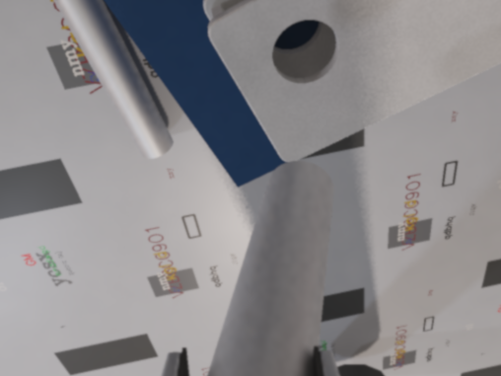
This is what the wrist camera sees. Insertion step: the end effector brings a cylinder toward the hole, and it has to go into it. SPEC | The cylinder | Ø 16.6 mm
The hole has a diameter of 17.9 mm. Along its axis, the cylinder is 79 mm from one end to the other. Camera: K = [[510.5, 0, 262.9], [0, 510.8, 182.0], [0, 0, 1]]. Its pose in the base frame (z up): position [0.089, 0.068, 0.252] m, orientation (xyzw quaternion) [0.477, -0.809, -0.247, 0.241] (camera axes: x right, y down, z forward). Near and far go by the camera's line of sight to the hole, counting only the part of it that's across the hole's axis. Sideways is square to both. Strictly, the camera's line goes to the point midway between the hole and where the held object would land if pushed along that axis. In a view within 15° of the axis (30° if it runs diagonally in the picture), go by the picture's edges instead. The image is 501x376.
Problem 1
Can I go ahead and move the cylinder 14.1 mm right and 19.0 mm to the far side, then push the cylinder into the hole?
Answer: Not yet. That move goes the wrong way. Tilt the cylinder's back end 14 deg right and 14 deg to the far side, pivoting on its tip. Move the cylinder 14.1 mm right and 19.0 mm to the near side. Then guide it straight in.
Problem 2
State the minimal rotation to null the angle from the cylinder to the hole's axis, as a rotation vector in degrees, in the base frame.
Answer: [13, -15, 0]
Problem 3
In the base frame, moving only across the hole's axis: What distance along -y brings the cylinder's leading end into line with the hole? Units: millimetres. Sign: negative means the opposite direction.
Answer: +15.7
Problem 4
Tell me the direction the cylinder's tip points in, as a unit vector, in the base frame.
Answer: [-0.26, -0.23, -0.94]
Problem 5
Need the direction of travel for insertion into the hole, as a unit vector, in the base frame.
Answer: [0.00, 0.00, -1.00]
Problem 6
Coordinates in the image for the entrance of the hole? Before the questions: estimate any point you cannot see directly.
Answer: [305, 52]
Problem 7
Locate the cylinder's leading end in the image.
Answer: [300, 189]
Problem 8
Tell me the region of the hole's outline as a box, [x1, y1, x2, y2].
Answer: [272, 19, 339, 83]
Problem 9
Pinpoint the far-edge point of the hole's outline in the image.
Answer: [315, 80]
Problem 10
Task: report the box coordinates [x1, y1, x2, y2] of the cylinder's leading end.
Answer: [267, 160, 334, 217]
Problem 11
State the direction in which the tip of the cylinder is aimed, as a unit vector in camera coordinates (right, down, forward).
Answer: [0.17, -0.52, 0.84]
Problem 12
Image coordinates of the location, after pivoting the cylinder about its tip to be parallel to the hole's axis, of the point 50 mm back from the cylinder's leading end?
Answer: [360, 375]
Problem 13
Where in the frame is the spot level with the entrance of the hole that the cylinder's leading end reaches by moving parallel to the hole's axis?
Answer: [280, 127]
